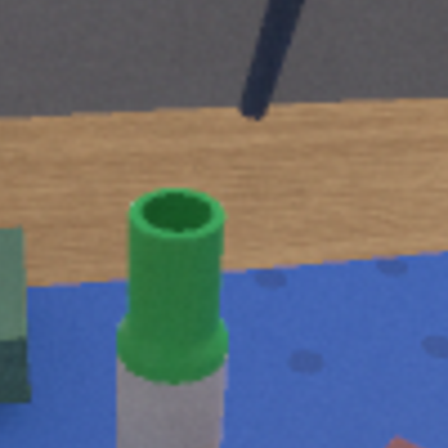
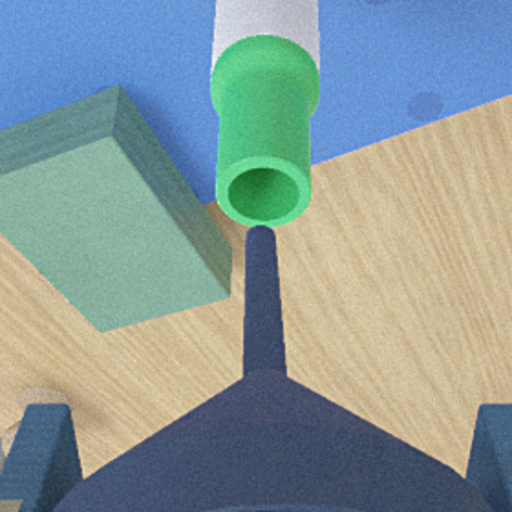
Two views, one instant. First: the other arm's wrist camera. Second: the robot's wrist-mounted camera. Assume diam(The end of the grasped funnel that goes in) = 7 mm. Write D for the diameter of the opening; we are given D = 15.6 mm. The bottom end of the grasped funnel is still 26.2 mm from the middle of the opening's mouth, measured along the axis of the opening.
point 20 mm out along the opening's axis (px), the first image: [179, 129]
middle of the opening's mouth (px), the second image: [263, 195]
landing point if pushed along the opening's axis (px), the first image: [244, 223]
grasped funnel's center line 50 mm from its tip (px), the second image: [266, 441]
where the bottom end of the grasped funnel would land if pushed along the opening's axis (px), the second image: [262, 140]
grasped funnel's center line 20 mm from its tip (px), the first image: [278, 24]
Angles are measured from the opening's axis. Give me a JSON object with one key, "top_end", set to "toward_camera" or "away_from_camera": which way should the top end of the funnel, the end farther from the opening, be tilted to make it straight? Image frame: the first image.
{"top_end": "away_from_camera"}
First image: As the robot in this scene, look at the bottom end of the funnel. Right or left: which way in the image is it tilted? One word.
left
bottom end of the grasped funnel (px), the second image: [260, 237]
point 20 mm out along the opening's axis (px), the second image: [262, 265]
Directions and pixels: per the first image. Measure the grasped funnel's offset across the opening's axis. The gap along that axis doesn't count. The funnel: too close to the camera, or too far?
Too close
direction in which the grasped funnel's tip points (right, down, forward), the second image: [-0.03, -0.72, 0.70]
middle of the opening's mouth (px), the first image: [176, 212]
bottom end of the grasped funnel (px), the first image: [252, 111]
